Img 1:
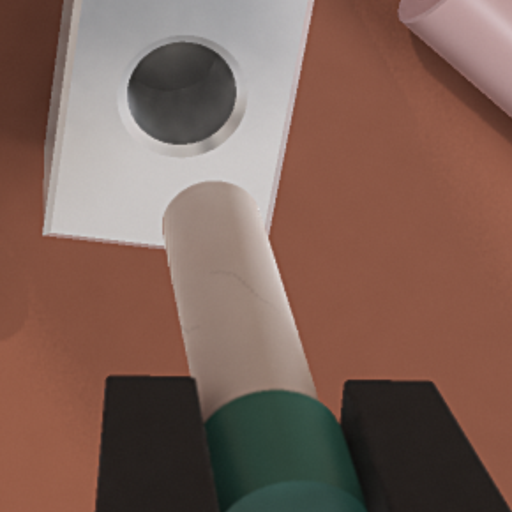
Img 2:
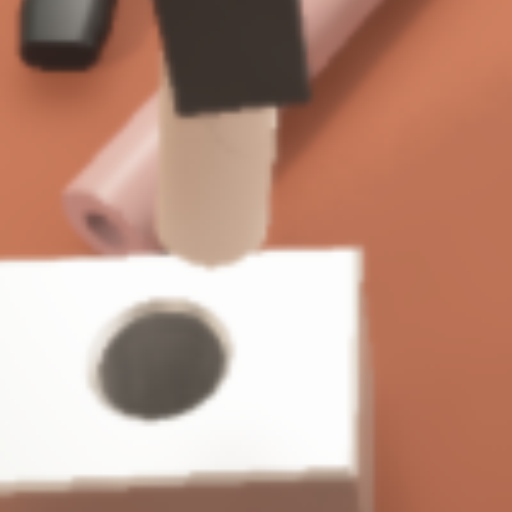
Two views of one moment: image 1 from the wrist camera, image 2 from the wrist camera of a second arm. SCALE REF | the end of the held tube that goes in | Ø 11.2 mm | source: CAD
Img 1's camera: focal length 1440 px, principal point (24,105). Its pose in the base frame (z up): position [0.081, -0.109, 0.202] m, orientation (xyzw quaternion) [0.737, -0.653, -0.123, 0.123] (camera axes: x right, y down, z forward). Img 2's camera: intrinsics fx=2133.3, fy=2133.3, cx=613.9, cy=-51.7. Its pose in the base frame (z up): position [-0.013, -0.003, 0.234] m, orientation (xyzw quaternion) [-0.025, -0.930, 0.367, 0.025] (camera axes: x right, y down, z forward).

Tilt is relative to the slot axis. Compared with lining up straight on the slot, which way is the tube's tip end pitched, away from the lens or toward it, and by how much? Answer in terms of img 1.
Toward the lens, 9°

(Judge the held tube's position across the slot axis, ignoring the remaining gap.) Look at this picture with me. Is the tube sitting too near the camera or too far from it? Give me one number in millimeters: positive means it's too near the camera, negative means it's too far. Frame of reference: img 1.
-8.0 mm

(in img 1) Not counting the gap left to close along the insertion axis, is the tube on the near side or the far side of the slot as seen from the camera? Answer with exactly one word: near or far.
far

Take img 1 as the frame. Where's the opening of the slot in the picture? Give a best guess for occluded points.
(182,97)

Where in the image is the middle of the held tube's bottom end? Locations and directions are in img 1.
(209,218)

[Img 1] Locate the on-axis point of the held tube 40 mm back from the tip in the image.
(271,459)

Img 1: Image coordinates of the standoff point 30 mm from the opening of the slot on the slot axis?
(206,193)

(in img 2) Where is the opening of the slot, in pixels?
(160,358)

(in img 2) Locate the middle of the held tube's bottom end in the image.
(211,231)

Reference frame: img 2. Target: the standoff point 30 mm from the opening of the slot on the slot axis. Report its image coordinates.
(121,193)

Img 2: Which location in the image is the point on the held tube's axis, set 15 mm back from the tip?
(216,135)

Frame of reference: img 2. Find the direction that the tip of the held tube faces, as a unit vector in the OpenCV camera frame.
[-0.16, 0.72, 0.67]

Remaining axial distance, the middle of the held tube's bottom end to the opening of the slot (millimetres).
19.3 mm

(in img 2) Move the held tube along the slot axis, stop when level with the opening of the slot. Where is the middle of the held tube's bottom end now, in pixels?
(231,334)

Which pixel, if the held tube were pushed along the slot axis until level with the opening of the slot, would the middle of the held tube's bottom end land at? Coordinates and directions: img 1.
(194,155)
